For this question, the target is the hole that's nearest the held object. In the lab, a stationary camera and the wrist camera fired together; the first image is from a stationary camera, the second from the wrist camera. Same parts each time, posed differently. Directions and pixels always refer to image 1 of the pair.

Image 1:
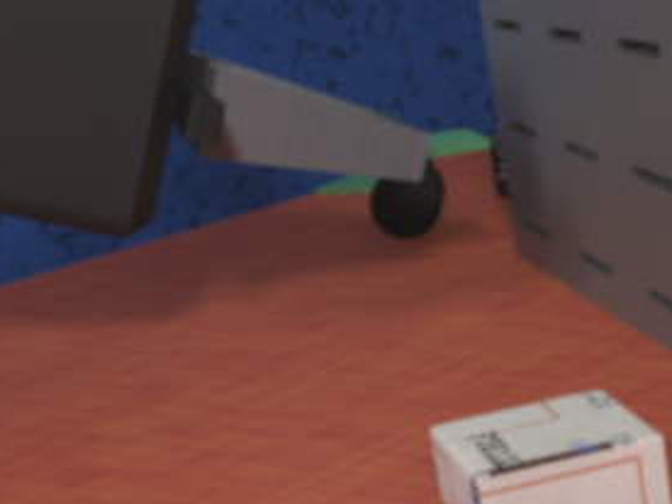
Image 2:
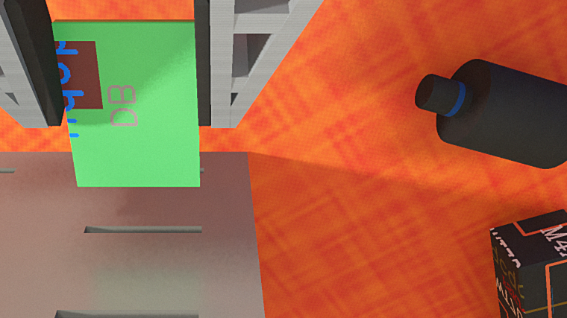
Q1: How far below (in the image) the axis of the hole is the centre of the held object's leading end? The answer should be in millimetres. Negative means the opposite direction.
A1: 0.0
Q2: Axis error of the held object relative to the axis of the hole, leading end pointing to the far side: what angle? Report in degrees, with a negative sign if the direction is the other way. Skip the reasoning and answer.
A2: 0.0
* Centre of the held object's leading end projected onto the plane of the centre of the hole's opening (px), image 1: (522, 130)
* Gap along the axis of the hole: 11.0 mm

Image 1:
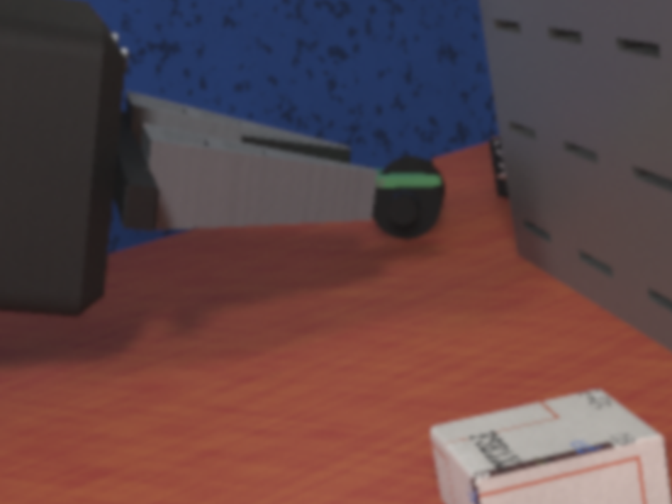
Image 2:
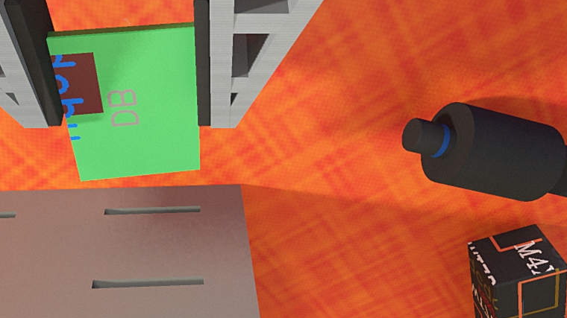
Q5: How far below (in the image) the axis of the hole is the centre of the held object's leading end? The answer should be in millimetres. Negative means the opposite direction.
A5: 7.7
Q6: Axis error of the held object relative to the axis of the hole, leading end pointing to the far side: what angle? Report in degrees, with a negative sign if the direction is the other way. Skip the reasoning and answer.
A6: 1.4
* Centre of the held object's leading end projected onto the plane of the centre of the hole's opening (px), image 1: (527, 162)
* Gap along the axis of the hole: 24.2 mm
